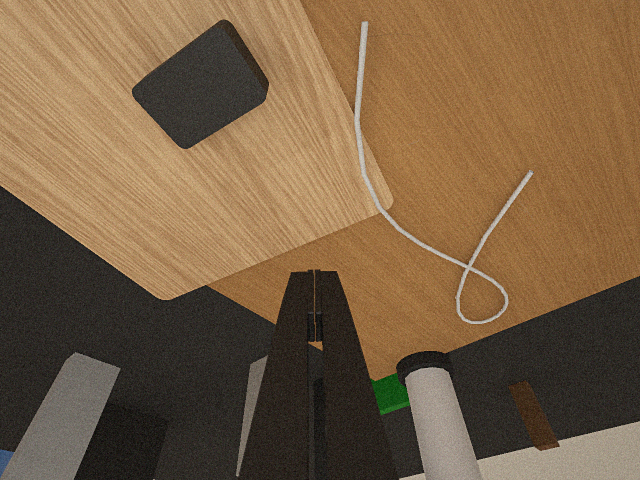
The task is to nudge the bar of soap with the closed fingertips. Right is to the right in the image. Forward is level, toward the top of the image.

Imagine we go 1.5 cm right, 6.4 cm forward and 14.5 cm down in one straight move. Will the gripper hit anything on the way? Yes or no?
No
